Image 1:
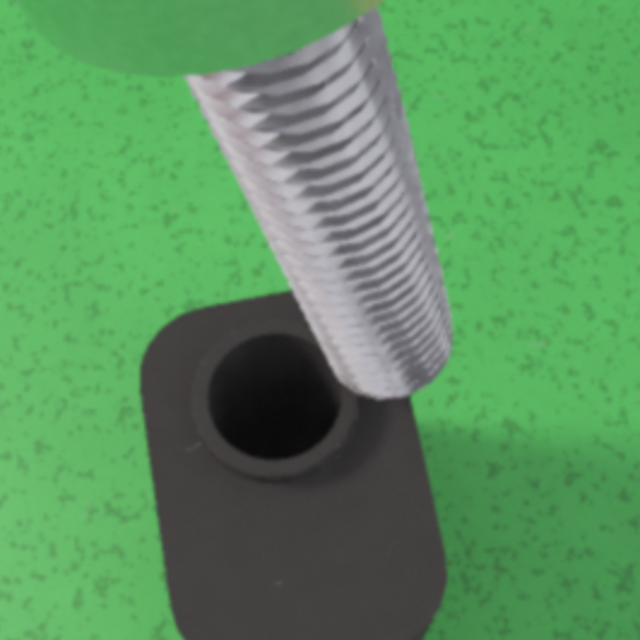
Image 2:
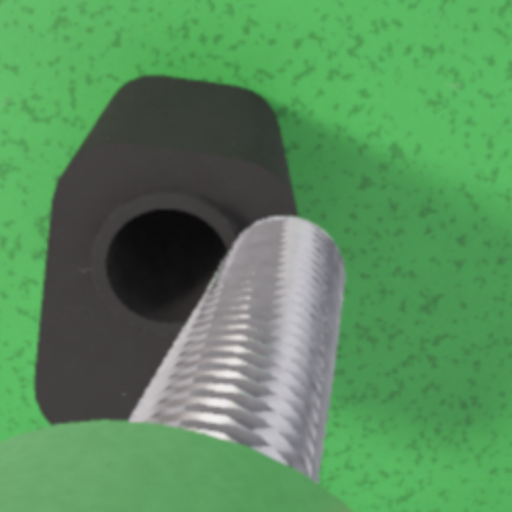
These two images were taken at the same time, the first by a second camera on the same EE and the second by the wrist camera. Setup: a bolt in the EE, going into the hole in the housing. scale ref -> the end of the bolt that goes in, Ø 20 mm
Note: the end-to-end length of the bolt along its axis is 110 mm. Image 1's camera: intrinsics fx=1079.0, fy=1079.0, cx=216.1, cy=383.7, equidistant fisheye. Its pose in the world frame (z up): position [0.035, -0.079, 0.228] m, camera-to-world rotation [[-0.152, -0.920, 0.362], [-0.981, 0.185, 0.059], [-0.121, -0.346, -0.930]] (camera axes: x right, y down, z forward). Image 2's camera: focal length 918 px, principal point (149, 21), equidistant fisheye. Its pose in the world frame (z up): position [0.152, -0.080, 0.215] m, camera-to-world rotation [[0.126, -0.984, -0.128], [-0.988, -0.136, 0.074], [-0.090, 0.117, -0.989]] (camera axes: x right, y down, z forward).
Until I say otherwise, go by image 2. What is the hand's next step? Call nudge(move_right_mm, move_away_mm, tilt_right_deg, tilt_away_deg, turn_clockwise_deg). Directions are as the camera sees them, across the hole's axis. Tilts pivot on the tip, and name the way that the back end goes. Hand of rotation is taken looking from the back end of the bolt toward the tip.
nudge(-19.5, 1.3, 9, 4, 0)
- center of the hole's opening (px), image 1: (274, 395)
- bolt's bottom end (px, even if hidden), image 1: (391, 341)
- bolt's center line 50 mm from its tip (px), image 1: (327, 165)
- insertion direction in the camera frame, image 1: [0.12, 0.35, 0.93]
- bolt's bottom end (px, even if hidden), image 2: (285, 271)
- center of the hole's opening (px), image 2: (167, 267)
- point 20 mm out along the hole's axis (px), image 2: (158, 317)
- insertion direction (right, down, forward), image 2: [0.09, -0.12, 0.99]
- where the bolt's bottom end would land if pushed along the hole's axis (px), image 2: (284, 262)
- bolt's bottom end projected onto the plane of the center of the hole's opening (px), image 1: (390, 351)

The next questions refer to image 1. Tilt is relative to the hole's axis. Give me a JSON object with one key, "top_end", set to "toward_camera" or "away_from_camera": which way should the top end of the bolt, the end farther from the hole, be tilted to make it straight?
{"top_end": "toward_camera"}

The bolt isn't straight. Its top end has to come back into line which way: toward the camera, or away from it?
toward
